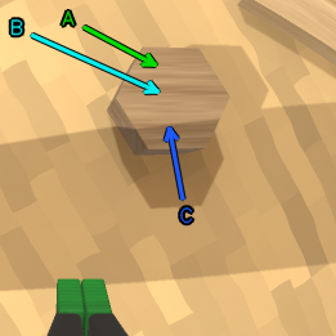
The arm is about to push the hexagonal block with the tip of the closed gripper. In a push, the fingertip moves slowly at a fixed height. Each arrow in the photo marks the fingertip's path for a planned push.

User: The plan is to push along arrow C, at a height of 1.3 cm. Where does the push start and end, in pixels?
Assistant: From (182, 198) to (169, 129)

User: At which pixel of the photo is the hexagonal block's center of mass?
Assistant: (165, 103)

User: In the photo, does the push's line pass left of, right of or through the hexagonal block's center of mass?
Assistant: Through it

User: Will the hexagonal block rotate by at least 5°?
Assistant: No.
